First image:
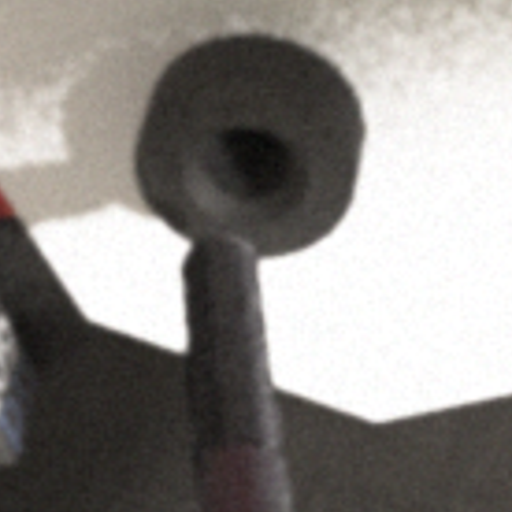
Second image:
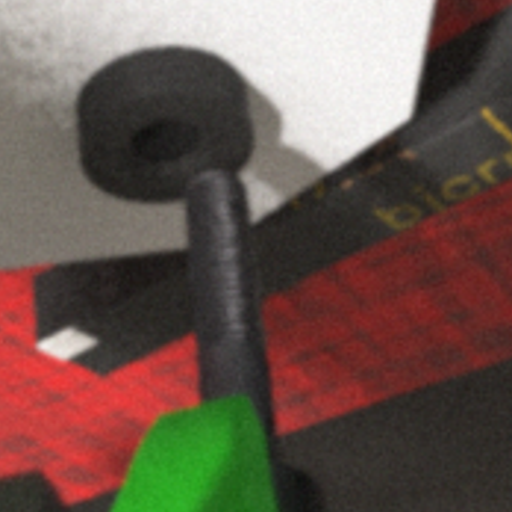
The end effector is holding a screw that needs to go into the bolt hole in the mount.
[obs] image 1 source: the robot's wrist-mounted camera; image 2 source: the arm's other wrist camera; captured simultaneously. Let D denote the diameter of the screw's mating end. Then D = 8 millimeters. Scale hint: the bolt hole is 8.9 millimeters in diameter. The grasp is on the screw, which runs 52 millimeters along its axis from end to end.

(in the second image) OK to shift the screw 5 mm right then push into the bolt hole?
Not yet. That move goes the wrong way. Tilt the screw's back end 2 degrees right and 13 degrees away from the camera, pivoting on its tip. Move the screw 5 mm left. Then push it straight in.
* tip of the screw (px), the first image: (218, 263)
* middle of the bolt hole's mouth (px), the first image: (244, 174)
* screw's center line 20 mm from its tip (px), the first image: (233, 416)
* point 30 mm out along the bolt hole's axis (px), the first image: (188, 392)
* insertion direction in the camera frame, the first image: [0.23, -0.72, 0.66]
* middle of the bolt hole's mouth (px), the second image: (167, 152)
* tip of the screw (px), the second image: (216, 194)
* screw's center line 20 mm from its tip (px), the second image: (228, 316)
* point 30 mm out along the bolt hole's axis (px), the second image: (195, 366)
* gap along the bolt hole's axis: 7 mm
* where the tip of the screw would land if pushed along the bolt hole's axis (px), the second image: (208, 144)
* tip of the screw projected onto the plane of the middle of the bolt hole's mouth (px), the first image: (231, 214)
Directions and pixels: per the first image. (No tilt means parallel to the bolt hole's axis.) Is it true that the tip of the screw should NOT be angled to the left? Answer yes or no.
yes
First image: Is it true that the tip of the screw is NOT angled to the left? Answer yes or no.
no
